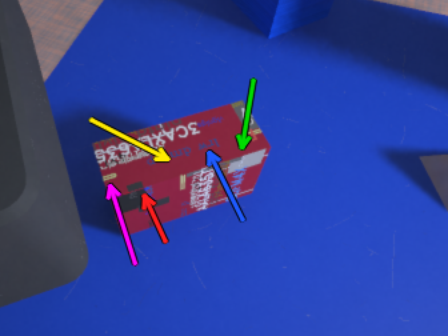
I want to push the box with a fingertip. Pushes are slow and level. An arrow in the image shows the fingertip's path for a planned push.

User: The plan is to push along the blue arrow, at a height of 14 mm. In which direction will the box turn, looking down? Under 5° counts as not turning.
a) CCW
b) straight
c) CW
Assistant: a
